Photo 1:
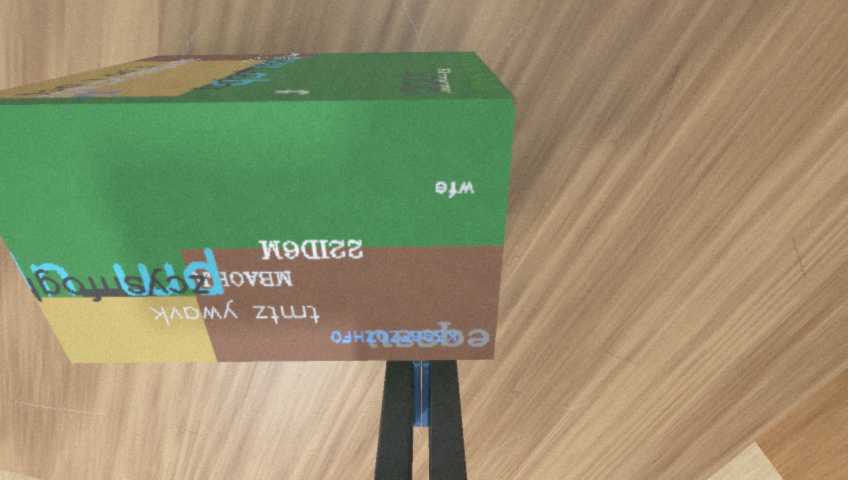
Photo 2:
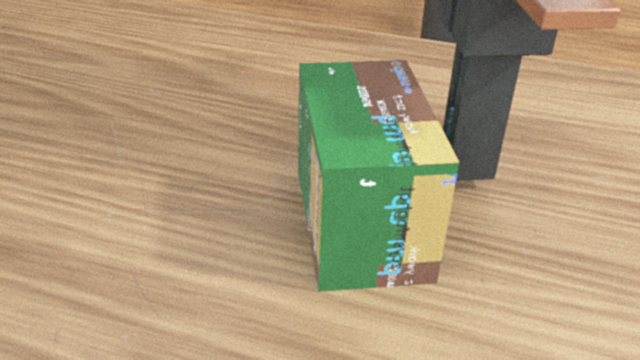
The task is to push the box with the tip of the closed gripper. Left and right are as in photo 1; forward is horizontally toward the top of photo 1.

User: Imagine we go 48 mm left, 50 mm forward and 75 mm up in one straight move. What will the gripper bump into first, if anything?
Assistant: The box
